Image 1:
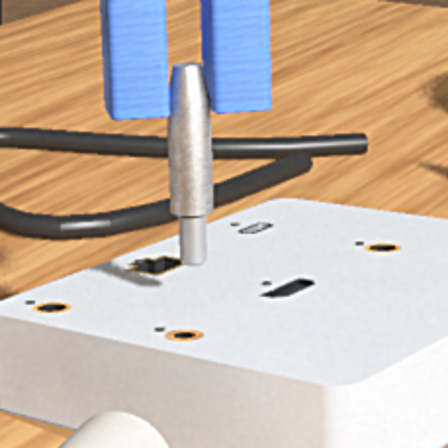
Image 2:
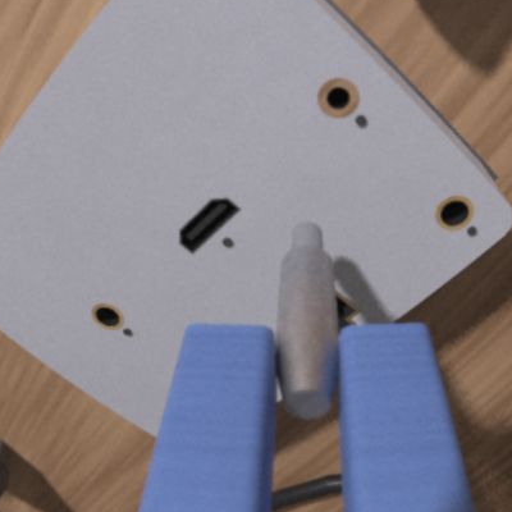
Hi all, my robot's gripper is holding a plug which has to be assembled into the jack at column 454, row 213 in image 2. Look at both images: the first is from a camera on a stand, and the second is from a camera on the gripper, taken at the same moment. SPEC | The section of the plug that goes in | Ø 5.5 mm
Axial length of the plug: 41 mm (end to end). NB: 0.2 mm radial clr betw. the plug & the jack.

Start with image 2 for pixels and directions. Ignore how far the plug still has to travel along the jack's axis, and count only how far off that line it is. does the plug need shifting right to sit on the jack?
yes
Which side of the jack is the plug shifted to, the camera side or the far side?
The camera side, 8.3 mm.
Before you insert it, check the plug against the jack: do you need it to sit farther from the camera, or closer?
Farther
